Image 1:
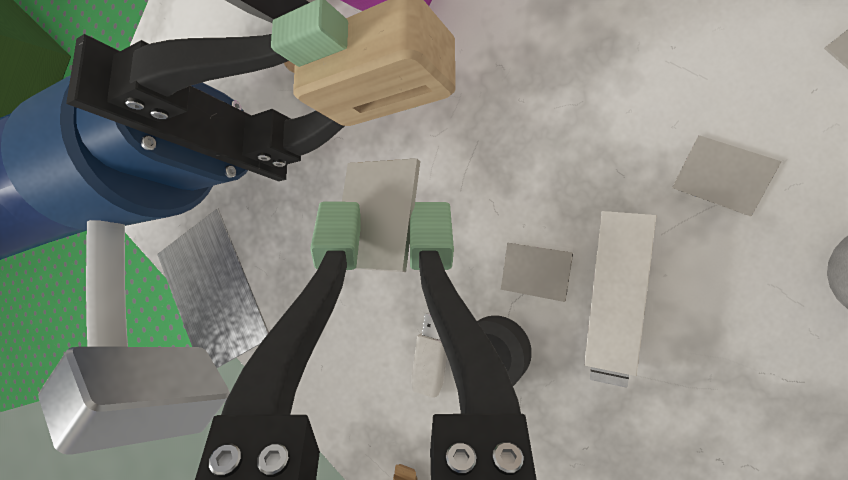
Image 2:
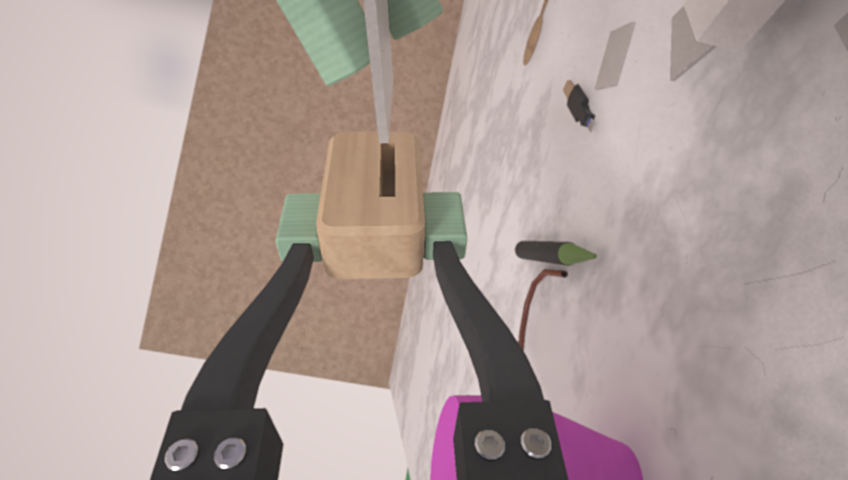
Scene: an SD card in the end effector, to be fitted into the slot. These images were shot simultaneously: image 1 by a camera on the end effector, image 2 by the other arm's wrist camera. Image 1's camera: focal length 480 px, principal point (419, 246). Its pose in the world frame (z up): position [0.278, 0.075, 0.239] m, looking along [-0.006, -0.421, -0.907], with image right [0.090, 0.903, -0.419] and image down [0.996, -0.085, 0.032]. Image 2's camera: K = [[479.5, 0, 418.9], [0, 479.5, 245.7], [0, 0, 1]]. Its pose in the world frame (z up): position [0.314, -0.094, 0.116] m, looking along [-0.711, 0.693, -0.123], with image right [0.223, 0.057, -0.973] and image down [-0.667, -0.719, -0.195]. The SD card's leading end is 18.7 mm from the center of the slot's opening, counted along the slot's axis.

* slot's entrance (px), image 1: (391, 99)
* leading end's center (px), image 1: (382, 161)
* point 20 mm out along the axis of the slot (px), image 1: (390, 163)
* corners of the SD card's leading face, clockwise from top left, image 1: (347, 162), (417, 157), (420, 160), (351, 165)
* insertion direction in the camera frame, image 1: [0.00, -0.98, 0.19]
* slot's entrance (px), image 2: (387, 166)
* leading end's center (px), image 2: (386, 110)
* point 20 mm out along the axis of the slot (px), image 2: (385, 99)
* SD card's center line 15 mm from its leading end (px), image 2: (381, 52)
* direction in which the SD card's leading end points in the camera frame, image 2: [0.02, 0.60, 0.80]
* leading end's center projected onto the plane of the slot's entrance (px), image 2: (388, 172)
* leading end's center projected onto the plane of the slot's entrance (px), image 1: (383, 102)

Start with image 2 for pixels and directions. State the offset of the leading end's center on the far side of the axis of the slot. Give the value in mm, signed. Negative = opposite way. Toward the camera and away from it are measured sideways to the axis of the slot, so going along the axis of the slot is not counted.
-3

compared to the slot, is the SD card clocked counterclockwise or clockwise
clockwise

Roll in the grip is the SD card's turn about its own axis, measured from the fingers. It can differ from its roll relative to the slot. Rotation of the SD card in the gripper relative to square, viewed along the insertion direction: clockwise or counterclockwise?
Counterclockwise

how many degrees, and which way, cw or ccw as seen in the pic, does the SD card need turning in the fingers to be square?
29° cw

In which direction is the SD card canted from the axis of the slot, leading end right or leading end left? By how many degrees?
2 degrees right

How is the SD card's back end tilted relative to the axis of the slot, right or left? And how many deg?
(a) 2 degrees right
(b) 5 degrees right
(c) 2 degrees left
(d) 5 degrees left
c

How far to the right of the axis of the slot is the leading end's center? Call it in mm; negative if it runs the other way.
0

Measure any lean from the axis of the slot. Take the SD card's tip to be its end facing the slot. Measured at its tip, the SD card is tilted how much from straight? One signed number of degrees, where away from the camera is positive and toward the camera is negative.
+7°

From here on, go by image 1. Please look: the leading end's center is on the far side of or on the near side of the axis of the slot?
far side
